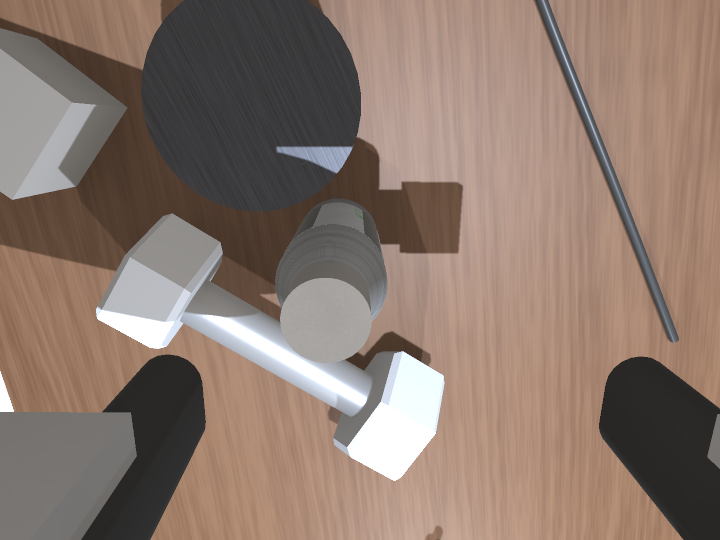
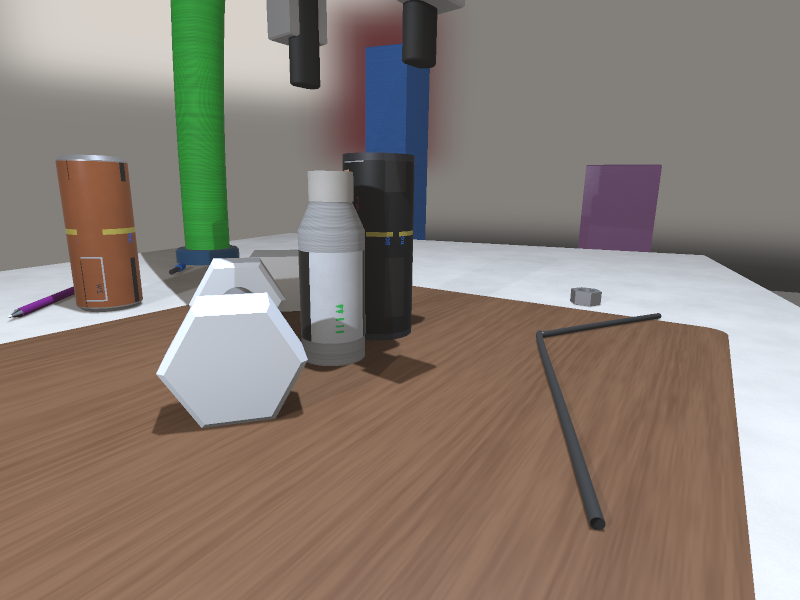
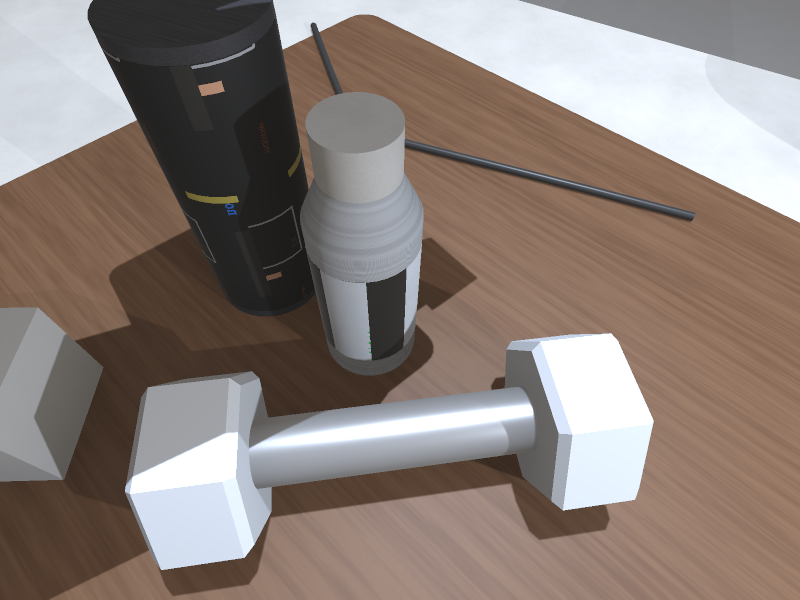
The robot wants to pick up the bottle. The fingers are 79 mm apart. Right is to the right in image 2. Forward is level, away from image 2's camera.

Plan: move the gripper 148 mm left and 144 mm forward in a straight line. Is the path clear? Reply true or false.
true
